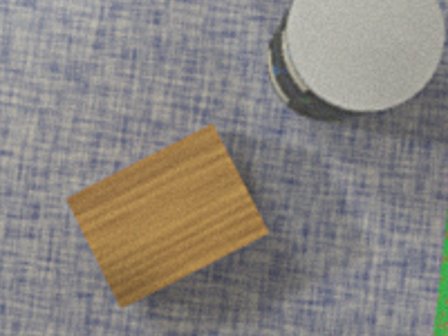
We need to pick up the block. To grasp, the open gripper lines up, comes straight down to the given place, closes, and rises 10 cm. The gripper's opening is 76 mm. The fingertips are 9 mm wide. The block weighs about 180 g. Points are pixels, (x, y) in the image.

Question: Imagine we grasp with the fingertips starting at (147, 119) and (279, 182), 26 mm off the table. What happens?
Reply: It slips out as the fingers close.
